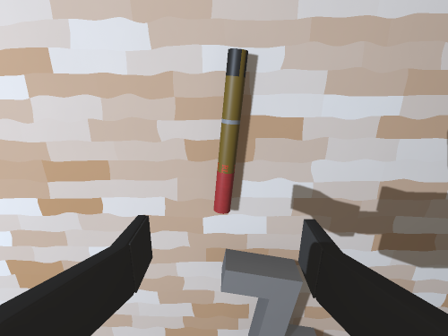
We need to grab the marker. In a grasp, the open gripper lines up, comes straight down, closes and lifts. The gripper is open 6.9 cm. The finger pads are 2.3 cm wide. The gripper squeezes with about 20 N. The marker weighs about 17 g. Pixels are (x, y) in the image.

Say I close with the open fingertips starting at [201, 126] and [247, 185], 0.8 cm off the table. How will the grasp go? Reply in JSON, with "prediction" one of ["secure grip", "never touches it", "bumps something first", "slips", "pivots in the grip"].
{"prediction": "secure grip"}
